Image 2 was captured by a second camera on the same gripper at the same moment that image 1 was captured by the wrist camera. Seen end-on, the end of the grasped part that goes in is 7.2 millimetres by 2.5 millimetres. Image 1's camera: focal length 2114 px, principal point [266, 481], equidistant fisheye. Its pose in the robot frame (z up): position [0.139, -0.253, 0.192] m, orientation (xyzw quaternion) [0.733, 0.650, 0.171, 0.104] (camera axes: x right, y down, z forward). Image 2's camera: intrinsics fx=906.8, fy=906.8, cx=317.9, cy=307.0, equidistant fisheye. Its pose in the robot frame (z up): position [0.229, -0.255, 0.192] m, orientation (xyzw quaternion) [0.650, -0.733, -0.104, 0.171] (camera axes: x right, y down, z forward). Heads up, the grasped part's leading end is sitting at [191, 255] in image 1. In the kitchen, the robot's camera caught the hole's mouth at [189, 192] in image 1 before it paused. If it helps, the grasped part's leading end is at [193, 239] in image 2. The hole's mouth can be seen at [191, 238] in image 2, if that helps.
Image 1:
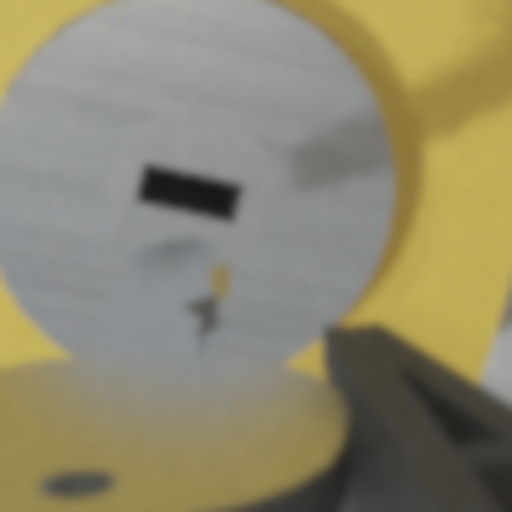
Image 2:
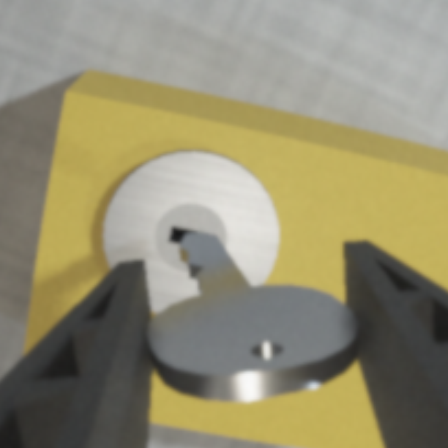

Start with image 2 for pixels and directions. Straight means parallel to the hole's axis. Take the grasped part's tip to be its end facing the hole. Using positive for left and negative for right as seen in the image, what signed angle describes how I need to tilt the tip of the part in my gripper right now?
-11°
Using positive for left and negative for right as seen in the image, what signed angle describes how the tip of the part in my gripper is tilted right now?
11°
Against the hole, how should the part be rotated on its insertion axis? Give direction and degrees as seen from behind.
Clockwise 17°
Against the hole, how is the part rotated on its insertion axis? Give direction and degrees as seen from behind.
Anticlockwise 17°
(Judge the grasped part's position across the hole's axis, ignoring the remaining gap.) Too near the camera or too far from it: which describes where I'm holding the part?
Too near the camera.
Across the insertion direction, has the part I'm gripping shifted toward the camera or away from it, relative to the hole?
It has shifted toward the camera.
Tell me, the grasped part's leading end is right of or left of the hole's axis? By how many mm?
0 mm
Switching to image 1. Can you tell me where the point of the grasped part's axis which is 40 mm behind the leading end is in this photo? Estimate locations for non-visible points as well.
[108, 449]
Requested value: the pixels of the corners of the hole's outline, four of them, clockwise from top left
[144, 162], [244, 184], [233, 223], [134, 201]
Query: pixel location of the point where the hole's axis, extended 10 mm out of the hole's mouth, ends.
[200, 227]
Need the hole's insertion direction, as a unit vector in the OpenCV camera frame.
[-0.12, -0.38, 0.92]
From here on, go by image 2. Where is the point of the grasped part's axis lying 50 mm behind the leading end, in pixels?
[268, 364]
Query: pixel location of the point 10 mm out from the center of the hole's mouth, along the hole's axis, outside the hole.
[190, 255]
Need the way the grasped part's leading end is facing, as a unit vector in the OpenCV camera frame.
[-0.31, -0.37, 0.88]
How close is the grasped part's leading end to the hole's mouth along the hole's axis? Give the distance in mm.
9 mm
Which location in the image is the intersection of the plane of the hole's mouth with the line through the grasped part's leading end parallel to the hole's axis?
[193, 225]
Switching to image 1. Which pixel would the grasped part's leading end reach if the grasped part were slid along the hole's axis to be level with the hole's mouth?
[181, 224]
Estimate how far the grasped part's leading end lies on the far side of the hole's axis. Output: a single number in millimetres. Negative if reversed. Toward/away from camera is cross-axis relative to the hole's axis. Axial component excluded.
2
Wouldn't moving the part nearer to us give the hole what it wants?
Yes
